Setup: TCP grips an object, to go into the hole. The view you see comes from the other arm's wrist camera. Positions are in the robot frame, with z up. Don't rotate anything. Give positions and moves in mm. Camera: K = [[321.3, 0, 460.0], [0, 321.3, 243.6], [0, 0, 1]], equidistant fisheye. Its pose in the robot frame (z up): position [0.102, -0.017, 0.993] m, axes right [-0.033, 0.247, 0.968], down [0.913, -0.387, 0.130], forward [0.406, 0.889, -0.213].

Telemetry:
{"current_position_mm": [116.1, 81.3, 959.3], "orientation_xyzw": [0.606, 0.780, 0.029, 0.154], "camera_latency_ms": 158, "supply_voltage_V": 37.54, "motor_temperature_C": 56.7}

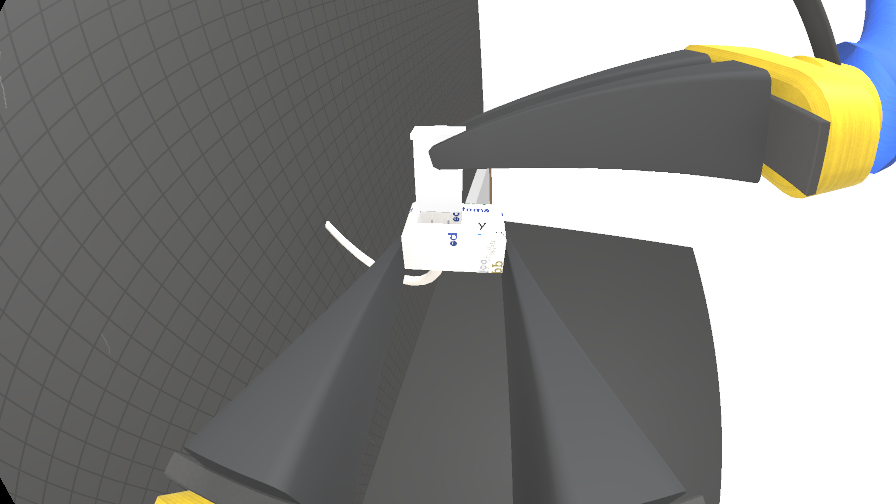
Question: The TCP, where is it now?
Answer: [116.1, 81.3, 959.3]

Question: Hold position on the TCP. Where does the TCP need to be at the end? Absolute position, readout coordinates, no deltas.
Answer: [116.1, 81.3, 959.3]

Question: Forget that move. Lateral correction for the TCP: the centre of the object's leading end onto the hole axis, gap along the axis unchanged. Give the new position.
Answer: [116.1, 81.3, 959.3]
